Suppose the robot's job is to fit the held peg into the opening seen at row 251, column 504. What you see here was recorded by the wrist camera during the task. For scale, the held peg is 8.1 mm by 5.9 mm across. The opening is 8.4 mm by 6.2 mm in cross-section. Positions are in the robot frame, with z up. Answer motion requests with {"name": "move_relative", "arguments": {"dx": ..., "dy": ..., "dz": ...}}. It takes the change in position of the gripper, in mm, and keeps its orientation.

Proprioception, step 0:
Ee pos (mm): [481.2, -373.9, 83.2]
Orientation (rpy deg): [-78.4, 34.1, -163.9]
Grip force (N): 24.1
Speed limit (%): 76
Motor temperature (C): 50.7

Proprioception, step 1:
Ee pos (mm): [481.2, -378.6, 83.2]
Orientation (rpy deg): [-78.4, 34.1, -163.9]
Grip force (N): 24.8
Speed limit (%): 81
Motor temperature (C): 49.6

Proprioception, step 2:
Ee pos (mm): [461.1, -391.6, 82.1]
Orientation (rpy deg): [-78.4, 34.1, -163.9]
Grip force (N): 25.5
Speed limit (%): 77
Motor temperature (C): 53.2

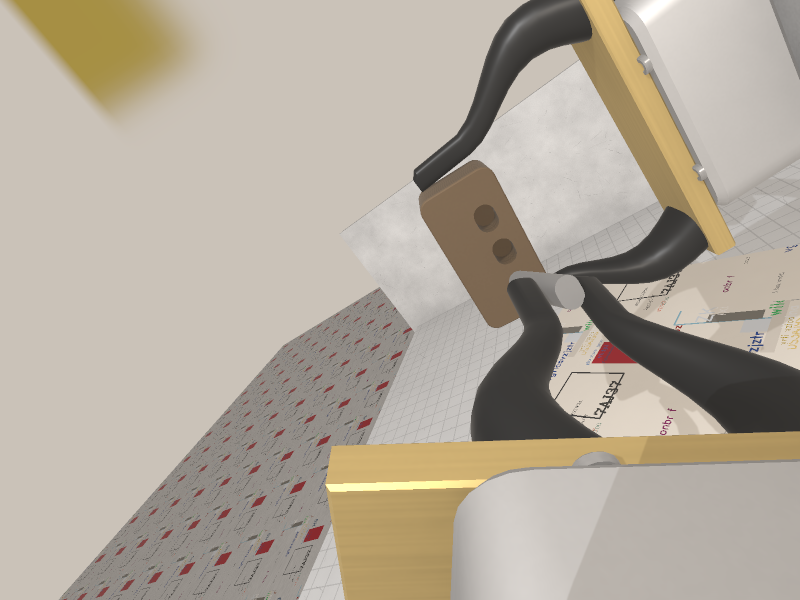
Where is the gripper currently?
[461.1, -391.6, 82.1]

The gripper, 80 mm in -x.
{"name": "move_relative", "arguments": {"dx": -80.0, "dy": 0.0, "dz": 0.0}}
